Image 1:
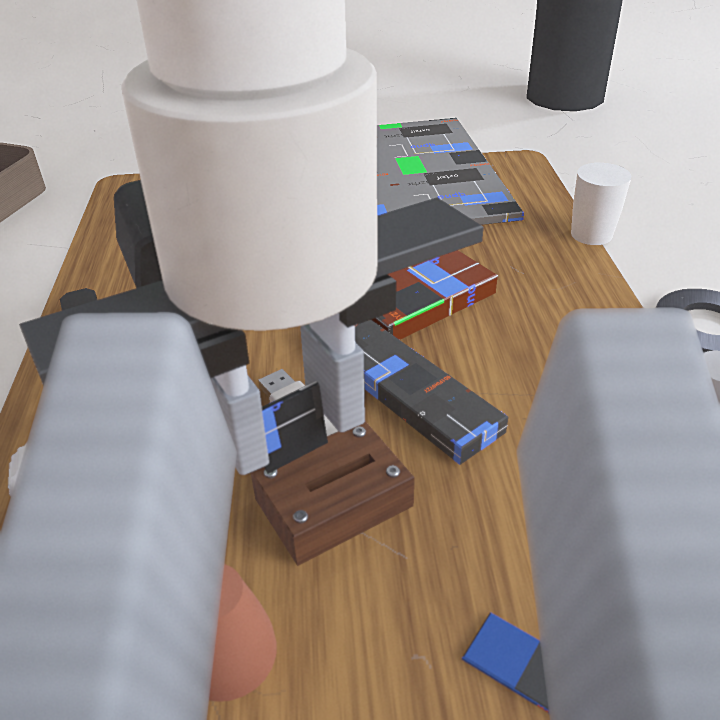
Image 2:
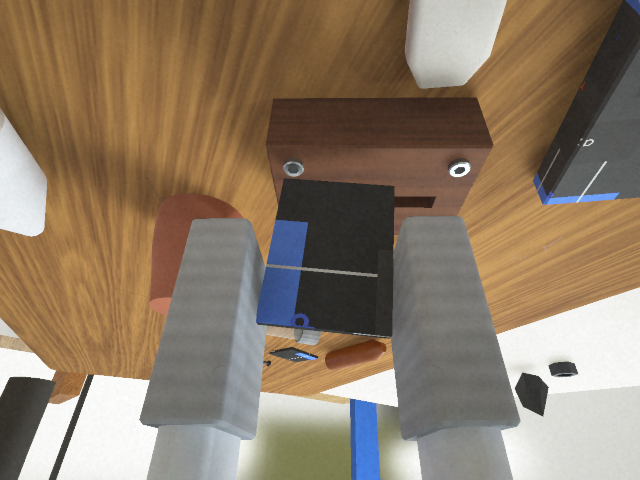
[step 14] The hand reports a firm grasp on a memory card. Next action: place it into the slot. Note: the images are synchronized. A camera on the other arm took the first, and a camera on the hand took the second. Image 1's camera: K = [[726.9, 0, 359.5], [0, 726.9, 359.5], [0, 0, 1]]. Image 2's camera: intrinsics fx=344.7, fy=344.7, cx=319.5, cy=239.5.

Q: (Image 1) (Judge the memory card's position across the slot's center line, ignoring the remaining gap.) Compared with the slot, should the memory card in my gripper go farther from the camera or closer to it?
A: It should go closer to the camera.
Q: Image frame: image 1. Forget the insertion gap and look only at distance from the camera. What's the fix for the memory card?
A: Move it toward the camera.
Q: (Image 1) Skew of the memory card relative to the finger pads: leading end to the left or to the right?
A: right
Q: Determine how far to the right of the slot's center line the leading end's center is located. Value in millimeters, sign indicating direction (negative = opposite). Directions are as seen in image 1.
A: -14.6
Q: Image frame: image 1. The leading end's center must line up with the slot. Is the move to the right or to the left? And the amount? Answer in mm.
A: 14.6 mm right
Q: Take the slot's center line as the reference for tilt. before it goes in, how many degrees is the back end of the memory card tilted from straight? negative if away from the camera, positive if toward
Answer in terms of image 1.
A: +6°
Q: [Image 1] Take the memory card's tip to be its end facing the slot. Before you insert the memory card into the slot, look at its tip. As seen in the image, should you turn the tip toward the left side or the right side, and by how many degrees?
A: The left side, 3 degrees
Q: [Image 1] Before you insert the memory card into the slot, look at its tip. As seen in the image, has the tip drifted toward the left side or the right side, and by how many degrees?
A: The right side, 3 degrees
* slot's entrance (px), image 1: (340, 472)
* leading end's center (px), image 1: (297, 456)
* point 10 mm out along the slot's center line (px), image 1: (339, 452)
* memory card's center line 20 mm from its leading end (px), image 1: (289, 421)
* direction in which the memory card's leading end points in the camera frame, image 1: [0.06, 0.68, 0.73]
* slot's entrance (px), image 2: (381, 202)
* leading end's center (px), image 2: (338, 184)
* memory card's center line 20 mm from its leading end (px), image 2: (329, 268)
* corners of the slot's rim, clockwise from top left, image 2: (328, 196), (436, 196), (431, 207), (329, 207)
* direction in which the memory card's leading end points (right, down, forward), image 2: [0.11, -0.88, 0.46]
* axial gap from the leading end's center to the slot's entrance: 4.2 mm
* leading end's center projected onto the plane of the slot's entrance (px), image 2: (338, 170)
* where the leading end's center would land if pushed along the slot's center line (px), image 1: (298, 464)
